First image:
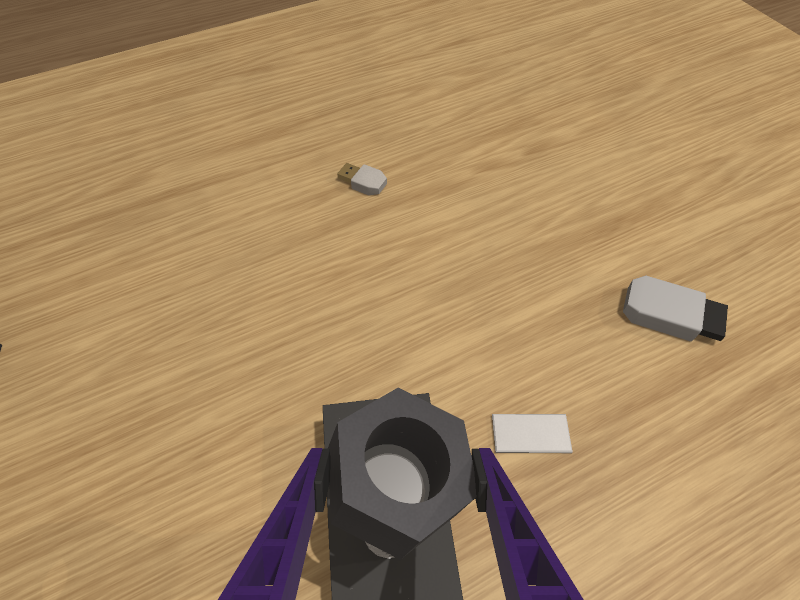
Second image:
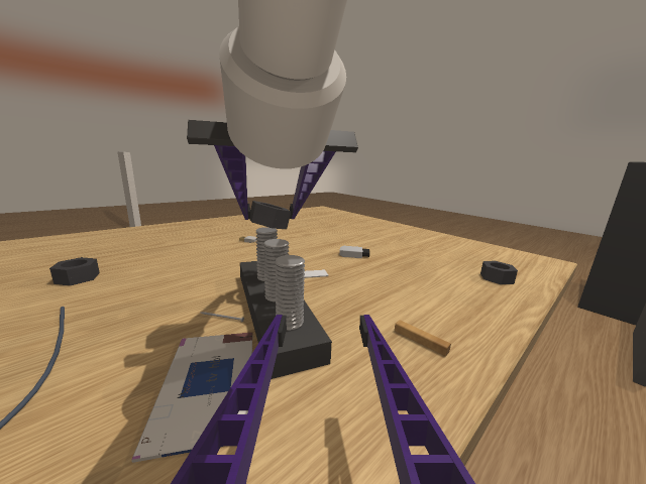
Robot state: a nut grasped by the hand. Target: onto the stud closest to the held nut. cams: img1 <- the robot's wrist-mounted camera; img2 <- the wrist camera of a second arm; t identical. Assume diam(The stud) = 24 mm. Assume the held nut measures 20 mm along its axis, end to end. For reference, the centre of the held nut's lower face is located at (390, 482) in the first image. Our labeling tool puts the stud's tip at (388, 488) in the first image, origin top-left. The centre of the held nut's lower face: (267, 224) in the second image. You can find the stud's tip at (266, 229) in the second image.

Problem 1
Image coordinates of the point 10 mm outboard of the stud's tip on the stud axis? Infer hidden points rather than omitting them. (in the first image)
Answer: (387, 479)

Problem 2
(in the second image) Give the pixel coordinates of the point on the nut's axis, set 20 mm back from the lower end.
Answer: (271, 206)

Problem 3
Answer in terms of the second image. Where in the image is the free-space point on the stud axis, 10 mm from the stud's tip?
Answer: (266, 220)

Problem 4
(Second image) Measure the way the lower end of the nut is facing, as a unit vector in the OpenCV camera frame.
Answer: [-0.27, 0.95, 0.16]

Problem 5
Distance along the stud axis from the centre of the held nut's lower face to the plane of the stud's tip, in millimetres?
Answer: 6.3 mm

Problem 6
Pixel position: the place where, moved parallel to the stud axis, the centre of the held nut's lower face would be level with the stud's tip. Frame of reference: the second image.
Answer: (267, 229)

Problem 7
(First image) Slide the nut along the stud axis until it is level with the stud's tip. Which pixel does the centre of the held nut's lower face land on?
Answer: (391, 488)

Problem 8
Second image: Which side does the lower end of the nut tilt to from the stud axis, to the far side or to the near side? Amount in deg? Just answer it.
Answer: Near side, 5 degrees

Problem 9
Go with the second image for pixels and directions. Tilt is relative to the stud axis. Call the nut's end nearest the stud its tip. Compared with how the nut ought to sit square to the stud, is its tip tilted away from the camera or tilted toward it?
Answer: Toward it

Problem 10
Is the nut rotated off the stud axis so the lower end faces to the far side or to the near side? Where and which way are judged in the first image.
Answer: Near side
